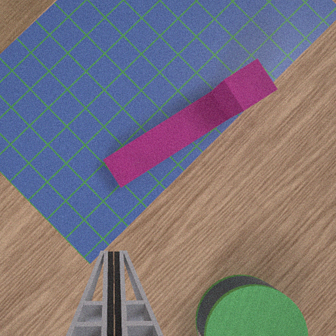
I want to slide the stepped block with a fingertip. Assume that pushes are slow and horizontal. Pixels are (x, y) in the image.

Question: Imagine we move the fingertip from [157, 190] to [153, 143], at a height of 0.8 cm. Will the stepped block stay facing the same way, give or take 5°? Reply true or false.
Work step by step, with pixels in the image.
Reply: In the image, it goes mostly up.
The center of mass is at [200, 117].
The push's line passes left of the center of mass.
Pushing up, left of the center of mass, turns it clockwise.
Answer: false
